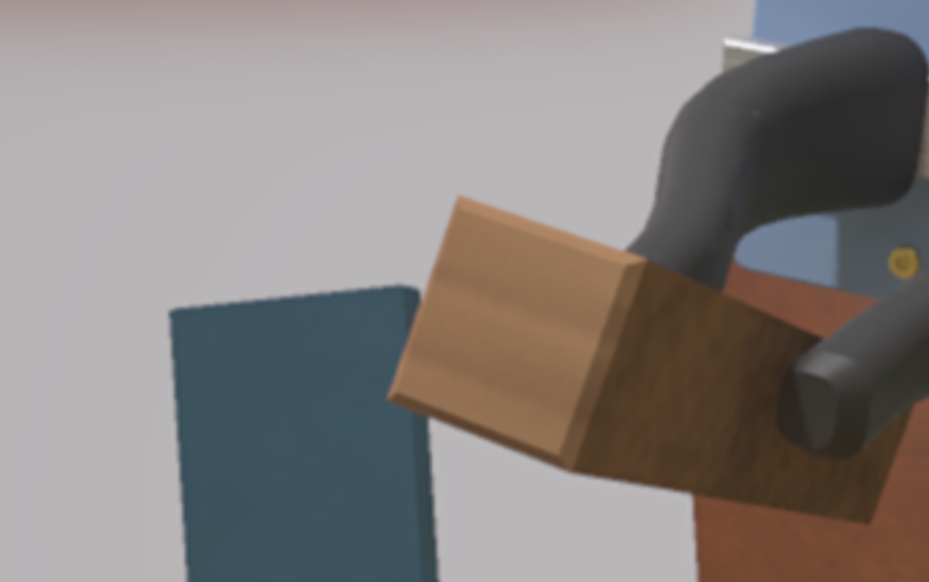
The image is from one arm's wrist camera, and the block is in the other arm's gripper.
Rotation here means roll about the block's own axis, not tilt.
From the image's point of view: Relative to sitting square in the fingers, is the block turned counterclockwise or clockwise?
clockwise

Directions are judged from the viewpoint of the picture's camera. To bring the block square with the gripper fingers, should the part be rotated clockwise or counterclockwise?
counterclockwise

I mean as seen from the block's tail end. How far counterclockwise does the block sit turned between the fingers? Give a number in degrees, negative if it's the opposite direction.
5.8

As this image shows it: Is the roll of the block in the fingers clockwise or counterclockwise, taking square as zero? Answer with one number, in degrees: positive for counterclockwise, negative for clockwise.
-5.8
